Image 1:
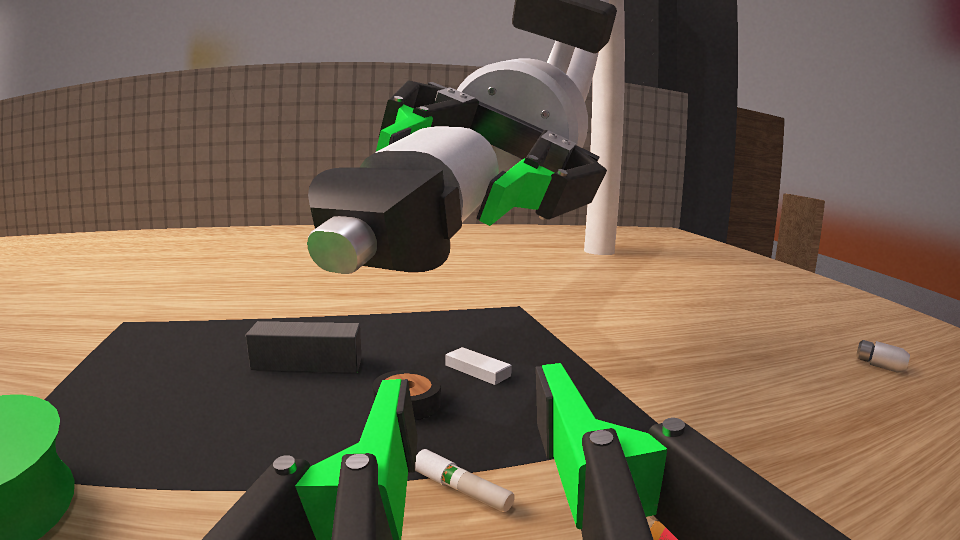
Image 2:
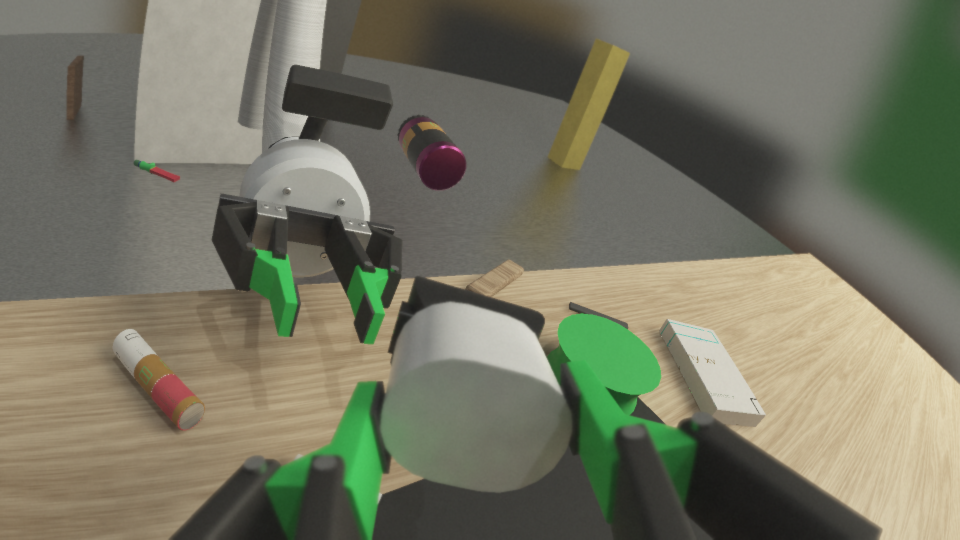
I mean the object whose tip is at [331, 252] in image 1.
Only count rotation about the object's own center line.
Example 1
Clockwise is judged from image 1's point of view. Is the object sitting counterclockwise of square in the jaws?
Yes
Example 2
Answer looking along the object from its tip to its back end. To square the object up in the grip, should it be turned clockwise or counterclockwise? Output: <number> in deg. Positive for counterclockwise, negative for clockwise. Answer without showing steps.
-23
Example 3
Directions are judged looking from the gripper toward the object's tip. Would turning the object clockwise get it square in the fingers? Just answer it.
No
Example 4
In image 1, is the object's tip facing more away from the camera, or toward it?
Toward
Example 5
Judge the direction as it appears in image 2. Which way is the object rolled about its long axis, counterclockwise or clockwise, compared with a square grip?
Clockwise
